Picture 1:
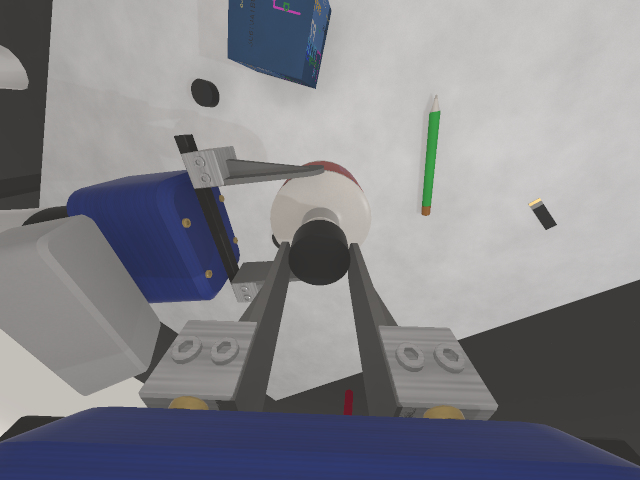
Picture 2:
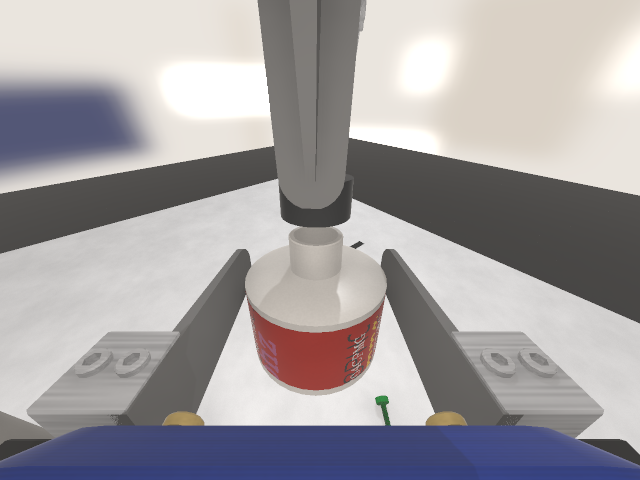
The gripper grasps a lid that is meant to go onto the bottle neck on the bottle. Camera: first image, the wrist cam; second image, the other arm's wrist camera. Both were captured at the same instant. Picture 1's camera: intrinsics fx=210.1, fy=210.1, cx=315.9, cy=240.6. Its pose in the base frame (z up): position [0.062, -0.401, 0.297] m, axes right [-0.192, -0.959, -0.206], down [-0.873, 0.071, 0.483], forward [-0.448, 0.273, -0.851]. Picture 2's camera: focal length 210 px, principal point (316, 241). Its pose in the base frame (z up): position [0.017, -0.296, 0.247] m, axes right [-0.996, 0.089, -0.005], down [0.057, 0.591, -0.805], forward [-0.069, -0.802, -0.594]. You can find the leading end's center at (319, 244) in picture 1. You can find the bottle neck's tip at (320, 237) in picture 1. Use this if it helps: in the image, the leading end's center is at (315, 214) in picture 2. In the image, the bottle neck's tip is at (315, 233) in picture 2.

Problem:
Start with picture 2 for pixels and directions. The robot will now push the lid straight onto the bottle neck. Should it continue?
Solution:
Yes. It's lined up and straight, so push it straight on.
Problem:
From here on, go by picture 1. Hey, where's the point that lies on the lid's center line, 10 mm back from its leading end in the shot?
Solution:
(319, 255)
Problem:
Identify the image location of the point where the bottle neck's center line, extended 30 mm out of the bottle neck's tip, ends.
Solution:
(319, 269)
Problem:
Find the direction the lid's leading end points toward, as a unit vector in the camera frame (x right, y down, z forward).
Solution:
[0.03, -0.49, 0.87]
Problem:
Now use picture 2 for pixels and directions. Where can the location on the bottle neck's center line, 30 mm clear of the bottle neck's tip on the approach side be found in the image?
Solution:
(315, 160)
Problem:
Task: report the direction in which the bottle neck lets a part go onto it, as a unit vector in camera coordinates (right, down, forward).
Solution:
[0.00, 0.90, 0.44]
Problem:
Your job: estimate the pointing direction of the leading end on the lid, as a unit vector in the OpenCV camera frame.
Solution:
[-0.01, 0.90, 0.44]
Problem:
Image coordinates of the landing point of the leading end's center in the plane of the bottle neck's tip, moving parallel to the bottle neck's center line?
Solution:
(315, 233)
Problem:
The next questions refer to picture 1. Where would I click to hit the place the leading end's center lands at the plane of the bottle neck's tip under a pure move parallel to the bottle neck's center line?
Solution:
(319, 237)
